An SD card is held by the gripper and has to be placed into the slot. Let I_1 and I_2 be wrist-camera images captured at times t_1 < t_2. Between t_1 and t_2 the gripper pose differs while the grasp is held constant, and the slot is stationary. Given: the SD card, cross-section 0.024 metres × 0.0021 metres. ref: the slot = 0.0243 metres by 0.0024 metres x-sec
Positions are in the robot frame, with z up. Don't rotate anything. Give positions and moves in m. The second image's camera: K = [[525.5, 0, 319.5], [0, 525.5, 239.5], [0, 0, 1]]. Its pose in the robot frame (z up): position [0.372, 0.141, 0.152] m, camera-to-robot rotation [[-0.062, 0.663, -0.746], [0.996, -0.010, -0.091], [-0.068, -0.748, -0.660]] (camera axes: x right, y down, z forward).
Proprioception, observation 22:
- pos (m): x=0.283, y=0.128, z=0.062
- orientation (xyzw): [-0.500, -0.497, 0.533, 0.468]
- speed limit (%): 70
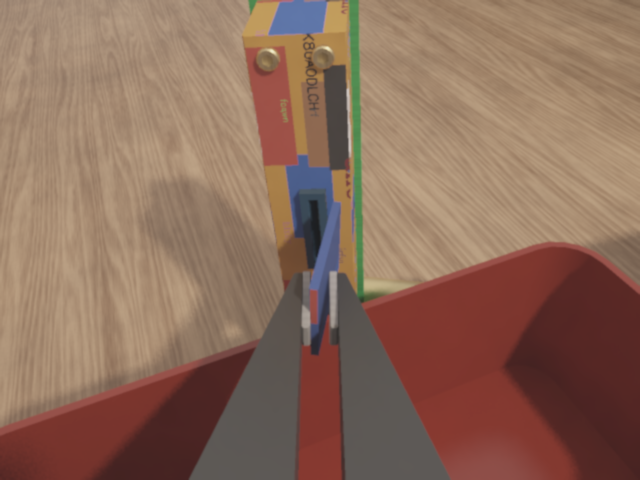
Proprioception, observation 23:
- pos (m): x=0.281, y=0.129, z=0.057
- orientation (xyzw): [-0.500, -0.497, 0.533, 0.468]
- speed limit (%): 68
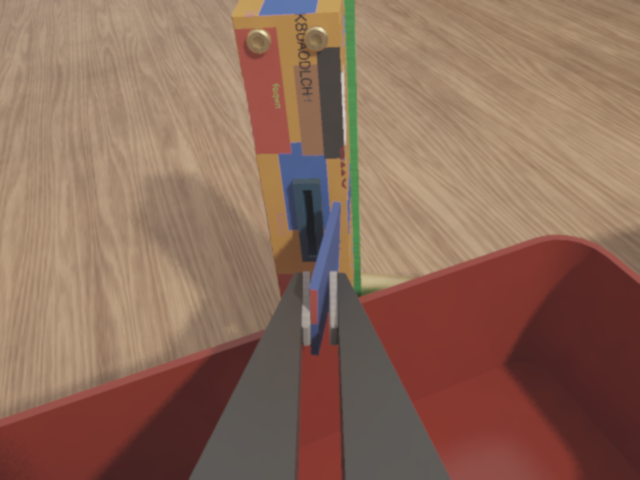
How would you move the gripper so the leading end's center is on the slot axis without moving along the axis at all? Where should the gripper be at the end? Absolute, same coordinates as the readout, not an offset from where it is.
x=0.281, y=0.121, z=0.057

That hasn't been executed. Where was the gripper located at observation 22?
x=0.283, y=0.128, z=0.062
